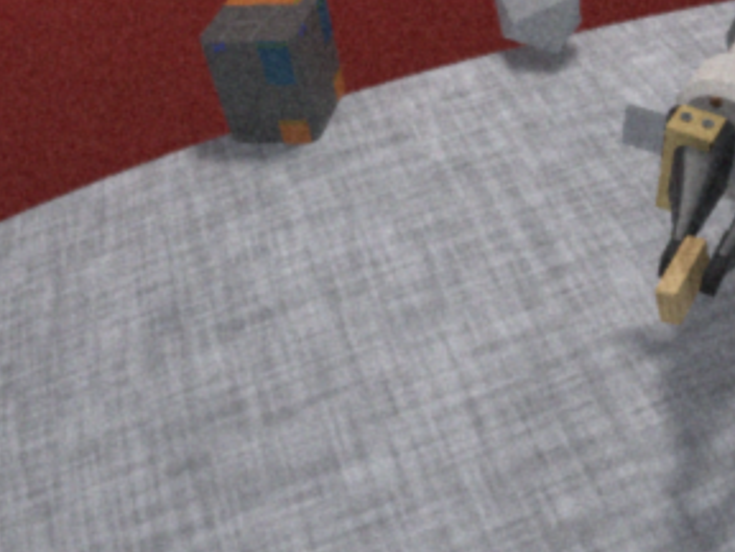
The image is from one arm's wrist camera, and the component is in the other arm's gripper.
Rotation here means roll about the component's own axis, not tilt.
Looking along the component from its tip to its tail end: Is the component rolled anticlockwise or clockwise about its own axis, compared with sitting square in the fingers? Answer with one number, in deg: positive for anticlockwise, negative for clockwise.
+16
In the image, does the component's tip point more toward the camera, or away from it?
Toward
